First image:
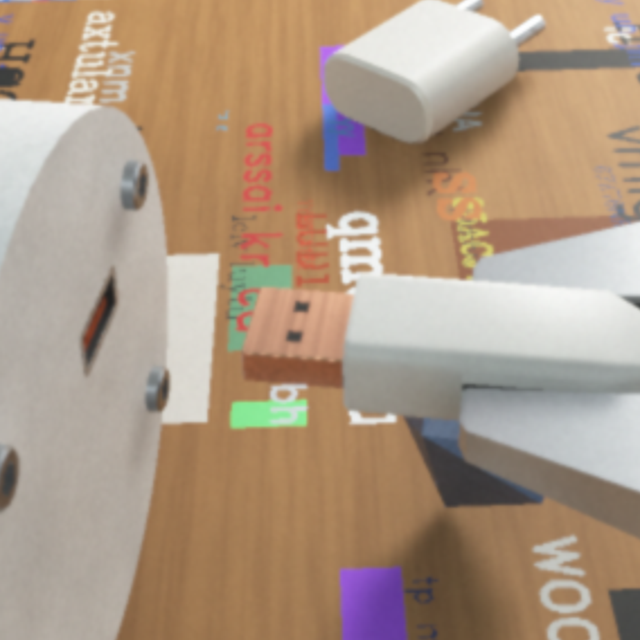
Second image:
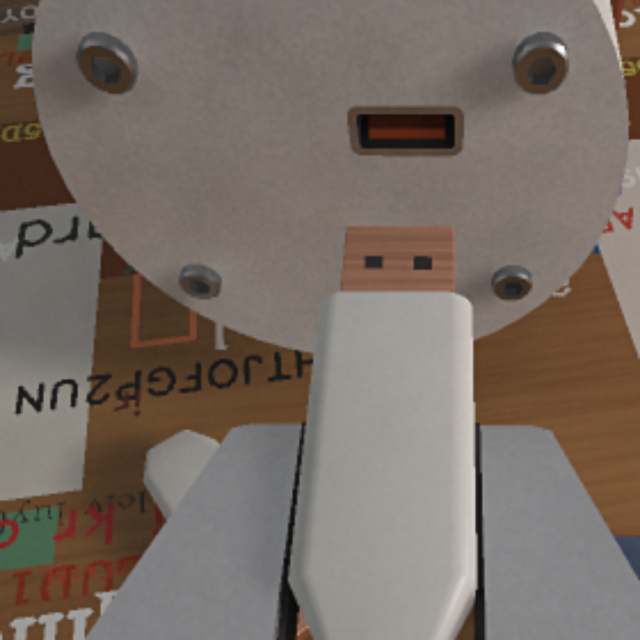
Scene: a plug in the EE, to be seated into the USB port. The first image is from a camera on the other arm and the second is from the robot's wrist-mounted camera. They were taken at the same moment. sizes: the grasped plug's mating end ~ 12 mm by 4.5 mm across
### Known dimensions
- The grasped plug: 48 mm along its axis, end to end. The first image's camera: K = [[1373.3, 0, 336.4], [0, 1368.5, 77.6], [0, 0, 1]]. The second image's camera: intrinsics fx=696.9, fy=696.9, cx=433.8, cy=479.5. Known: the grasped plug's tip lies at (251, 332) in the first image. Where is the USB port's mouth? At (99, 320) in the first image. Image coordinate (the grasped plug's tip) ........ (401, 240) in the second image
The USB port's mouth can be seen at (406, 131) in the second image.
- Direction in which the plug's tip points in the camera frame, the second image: [0.01, -0.89, 0.46]
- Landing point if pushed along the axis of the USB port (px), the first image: (99, 320)
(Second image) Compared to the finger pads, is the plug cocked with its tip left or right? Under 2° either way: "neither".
neither
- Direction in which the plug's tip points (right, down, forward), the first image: [-0.99, -0.05, 0.13]
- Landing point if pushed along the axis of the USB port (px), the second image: (406, 131)
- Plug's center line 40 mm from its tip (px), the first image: (592, 359)
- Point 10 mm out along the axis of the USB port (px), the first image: (180, 326)
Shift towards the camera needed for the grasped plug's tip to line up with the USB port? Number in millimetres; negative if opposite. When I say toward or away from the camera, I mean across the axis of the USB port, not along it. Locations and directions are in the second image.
0.0
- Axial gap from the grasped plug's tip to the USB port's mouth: 18.7 mm
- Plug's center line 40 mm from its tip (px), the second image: (385, 575)
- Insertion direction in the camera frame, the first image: [-0.99, -0.06, 0.13]
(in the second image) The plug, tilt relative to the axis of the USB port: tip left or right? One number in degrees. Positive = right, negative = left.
0
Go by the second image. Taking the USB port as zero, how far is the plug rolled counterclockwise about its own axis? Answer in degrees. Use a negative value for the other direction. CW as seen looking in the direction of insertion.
0
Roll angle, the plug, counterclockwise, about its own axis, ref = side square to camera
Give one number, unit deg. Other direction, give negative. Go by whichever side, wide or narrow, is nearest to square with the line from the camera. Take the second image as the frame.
5
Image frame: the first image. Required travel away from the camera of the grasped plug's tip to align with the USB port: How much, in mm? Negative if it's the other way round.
0.0
